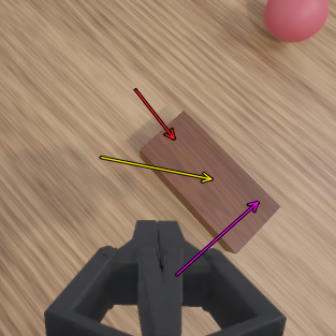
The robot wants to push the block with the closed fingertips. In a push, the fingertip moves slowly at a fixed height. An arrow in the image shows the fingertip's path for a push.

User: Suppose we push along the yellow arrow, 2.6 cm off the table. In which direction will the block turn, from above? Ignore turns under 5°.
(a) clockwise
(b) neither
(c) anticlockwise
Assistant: a
